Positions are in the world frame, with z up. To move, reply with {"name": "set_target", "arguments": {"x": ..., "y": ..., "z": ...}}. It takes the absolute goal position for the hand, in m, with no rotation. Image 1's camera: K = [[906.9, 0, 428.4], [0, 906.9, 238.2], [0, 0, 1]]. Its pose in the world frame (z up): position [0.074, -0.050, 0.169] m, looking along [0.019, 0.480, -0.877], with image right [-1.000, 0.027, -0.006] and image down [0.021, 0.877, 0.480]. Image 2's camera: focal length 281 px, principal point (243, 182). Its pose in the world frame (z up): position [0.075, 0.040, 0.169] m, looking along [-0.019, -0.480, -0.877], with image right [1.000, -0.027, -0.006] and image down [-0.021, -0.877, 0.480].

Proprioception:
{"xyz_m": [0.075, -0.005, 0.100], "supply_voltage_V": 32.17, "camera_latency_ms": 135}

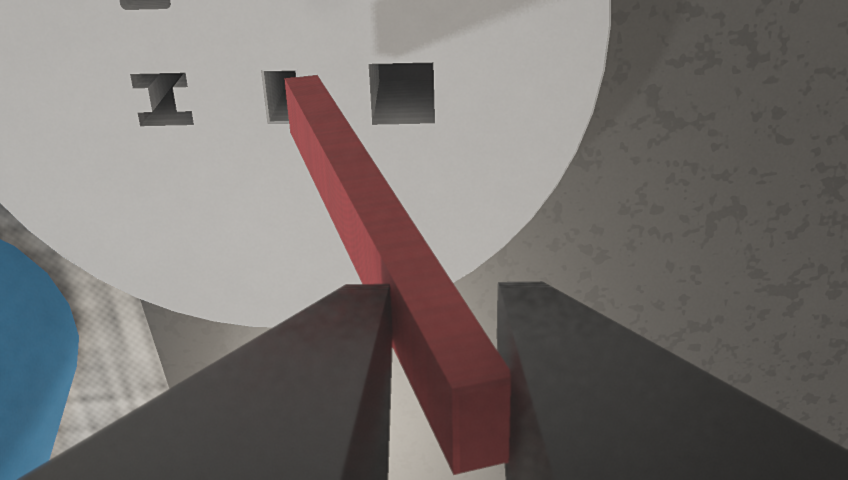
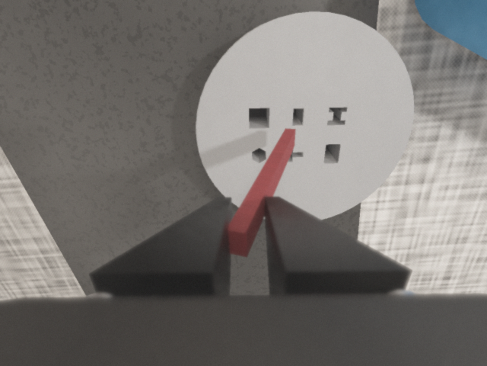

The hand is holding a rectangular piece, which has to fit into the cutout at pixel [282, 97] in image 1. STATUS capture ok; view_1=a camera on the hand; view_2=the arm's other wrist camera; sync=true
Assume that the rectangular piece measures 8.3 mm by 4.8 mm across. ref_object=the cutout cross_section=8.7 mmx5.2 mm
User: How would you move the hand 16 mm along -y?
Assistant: {"name": "set_target", "arguments": {"x": 0.075, "y": -0.021, "z": 0.100}}
